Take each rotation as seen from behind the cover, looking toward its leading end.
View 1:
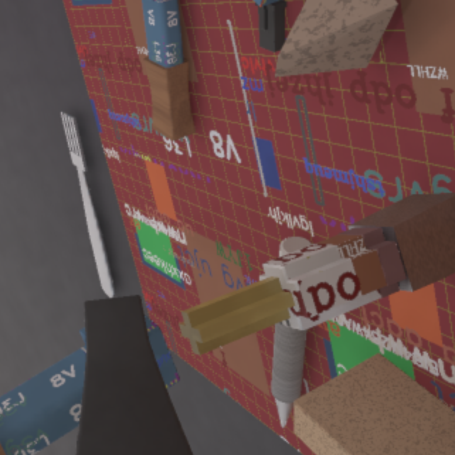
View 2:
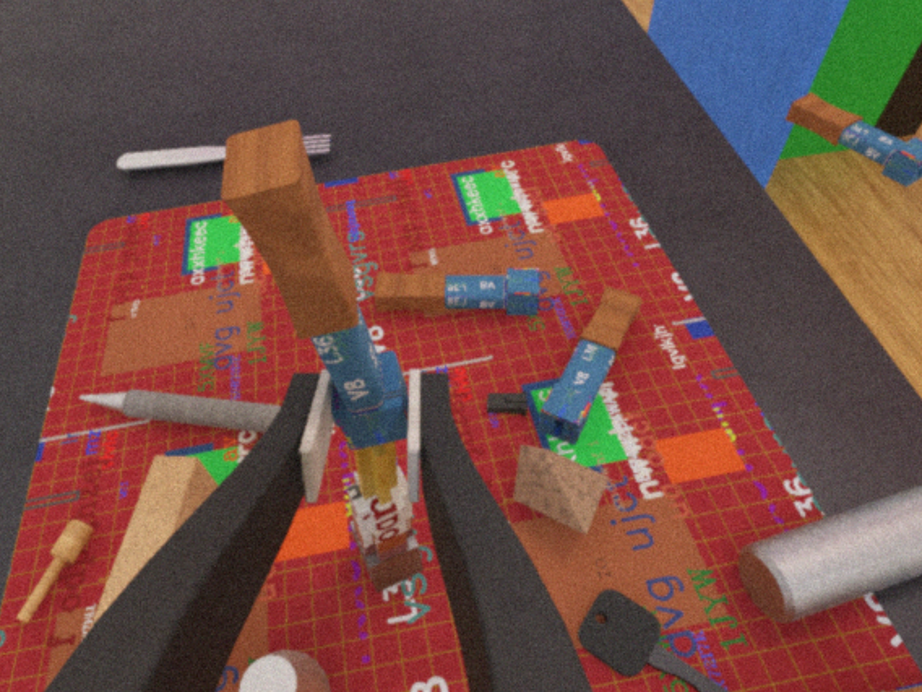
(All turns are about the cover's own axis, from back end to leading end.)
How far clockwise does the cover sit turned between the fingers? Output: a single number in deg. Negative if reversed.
-8
